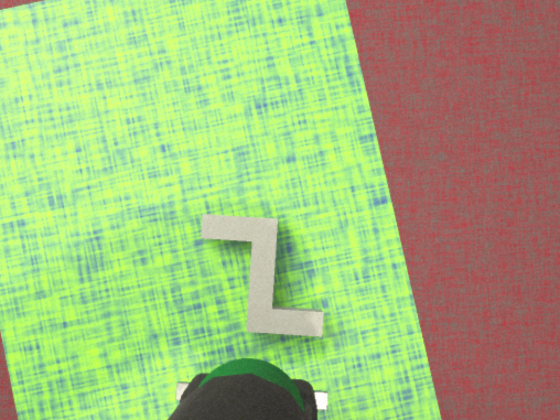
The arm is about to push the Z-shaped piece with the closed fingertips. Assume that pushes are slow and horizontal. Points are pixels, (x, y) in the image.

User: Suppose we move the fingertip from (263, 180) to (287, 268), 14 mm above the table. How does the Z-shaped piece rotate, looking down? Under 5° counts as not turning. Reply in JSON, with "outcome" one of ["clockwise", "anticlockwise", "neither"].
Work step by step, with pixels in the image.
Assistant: In the image, it goes mostly down.
The center of mass is at (262, 274).
The push's line passes right of the center of mass.
Pushing down, right of the center of mass, turns it clockwise.
Answer: {"outcome": "clockwise"}
